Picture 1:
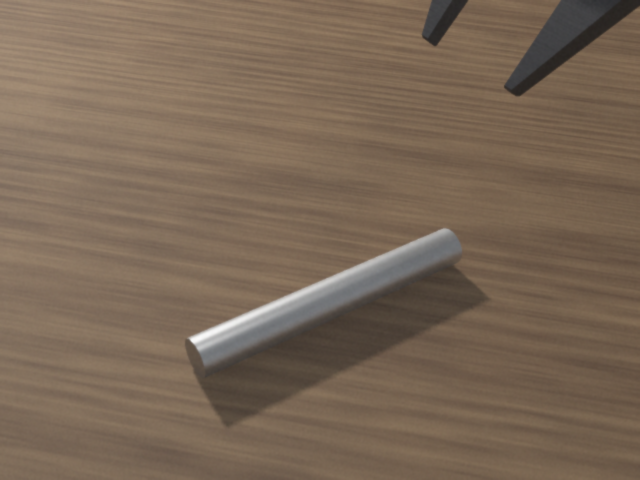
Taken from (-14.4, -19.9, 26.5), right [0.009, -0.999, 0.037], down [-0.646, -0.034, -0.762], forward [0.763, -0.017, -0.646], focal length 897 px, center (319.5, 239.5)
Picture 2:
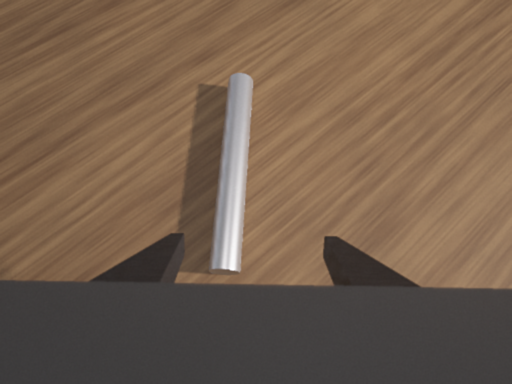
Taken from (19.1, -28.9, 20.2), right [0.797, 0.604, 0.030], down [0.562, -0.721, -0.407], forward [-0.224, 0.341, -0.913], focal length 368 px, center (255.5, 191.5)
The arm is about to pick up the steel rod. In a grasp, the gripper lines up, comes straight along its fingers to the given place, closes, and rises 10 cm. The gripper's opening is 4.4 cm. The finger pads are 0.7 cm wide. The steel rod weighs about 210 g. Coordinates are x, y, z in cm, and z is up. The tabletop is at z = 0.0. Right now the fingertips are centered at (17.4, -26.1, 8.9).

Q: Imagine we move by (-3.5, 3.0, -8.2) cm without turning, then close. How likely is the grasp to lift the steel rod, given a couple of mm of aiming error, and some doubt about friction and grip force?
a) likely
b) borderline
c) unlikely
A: a

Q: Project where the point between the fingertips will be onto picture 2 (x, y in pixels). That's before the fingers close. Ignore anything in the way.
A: (234, 207)

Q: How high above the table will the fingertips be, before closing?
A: 0.7 cm
